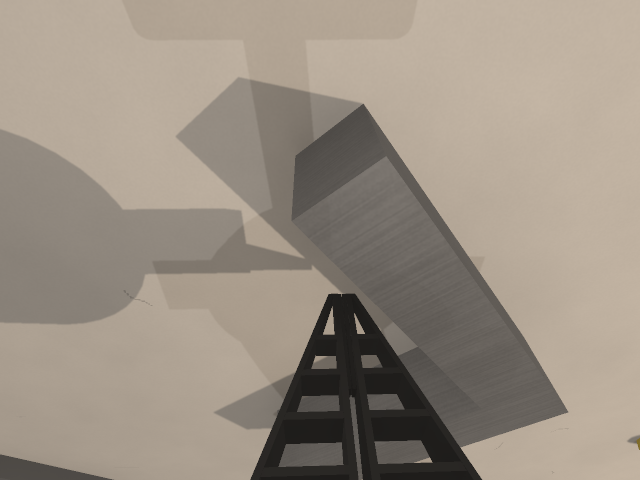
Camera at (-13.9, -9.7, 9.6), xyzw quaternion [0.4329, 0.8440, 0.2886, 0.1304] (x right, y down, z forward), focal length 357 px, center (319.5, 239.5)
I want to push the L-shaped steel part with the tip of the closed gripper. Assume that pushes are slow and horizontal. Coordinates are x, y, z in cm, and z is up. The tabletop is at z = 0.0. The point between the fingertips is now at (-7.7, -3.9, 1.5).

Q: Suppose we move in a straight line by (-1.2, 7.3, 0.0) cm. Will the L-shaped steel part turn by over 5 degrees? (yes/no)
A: yes

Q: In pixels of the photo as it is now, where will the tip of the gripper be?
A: (508, 355)

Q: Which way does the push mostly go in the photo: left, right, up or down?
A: right
